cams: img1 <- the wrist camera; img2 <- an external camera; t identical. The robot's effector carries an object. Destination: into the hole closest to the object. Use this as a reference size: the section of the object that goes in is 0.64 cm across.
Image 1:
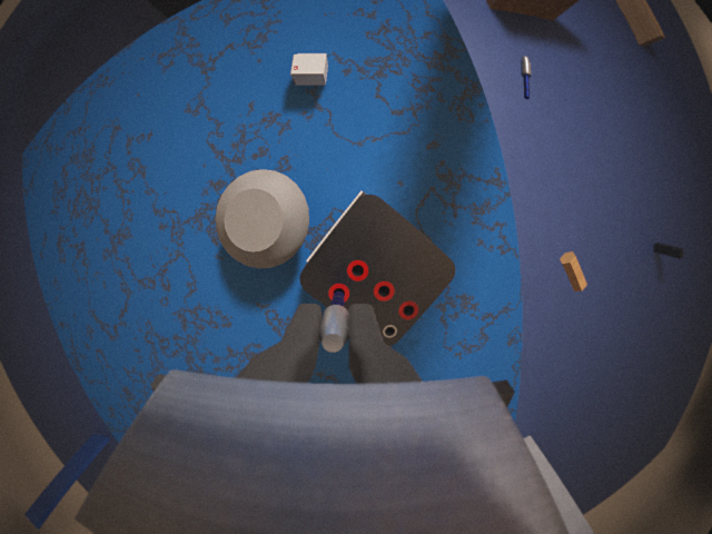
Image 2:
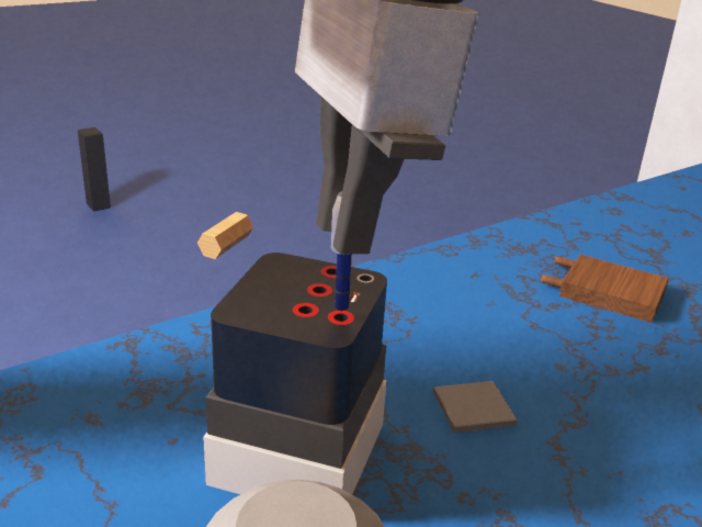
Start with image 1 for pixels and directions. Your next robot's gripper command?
It's lined up and straight, so slide it straight in.
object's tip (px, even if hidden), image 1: (338, 296)
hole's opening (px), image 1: (339, 293)
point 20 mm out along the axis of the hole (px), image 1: (337, 305)
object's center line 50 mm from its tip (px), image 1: (333, 337)
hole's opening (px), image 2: (341, 317)
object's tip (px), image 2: (341, 308)
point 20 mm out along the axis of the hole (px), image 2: (343, 278)
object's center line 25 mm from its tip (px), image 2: (344, 258)
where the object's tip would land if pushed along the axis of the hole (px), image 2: (341, 317)
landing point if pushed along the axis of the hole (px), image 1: (339, 293)
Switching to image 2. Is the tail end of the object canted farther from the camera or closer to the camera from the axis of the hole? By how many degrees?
0°
